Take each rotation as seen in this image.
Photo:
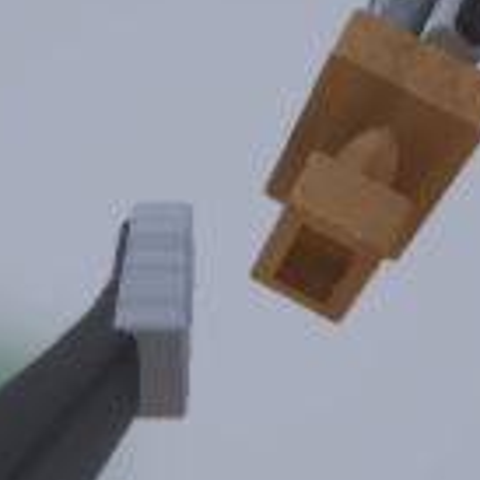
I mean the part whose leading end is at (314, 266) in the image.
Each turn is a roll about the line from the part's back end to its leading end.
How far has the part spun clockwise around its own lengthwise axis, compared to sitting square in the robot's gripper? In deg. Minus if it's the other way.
-19

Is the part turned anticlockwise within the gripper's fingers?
Yes

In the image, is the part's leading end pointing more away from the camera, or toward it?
Toward
